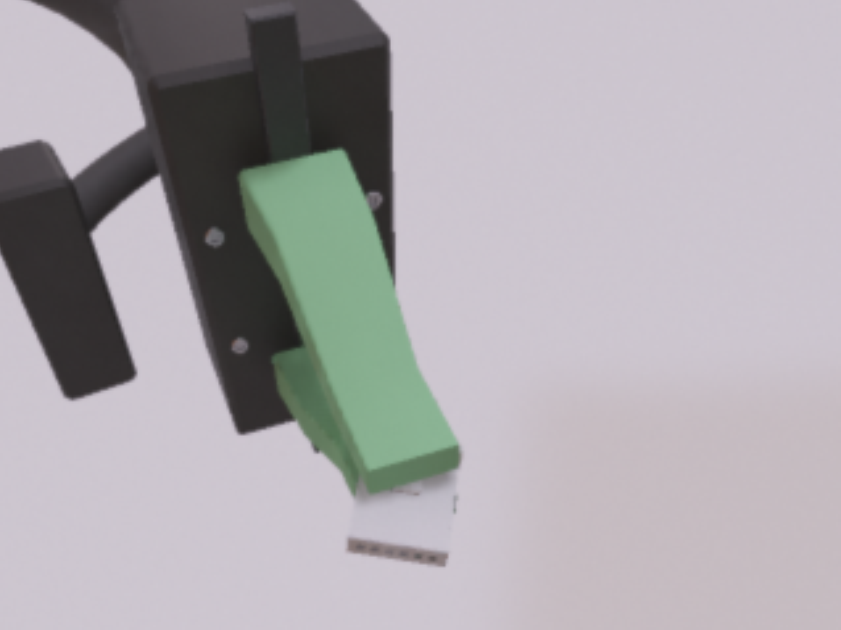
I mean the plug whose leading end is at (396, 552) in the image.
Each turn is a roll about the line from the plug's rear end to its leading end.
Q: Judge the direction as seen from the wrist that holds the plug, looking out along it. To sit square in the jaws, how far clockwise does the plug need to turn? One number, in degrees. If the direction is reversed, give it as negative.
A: 6.4

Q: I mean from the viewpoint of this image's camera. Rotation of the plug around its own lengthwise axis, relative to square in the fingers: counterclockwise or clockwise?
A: clockwise

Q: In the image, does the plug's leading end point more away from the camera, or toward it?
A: toward
